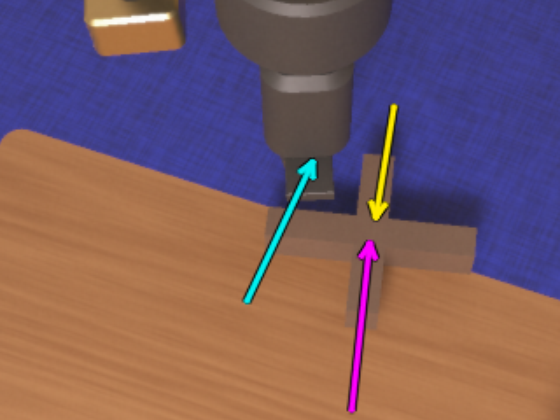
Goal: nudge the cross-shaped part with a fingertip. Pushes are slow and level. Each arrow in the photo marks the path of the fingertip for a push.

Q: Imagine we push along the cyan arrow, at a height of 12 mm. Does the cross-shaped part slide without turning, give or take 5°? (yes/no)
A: no
